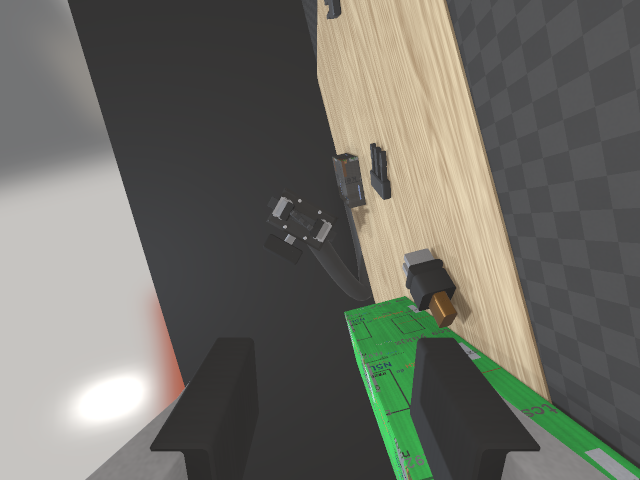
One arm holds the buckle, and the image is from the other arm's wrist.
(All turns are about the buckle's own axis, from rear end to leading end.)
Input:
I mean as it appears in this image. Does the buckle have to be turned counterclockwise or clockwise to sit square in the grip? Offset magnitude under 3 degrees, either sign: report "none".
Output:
counterclockwise
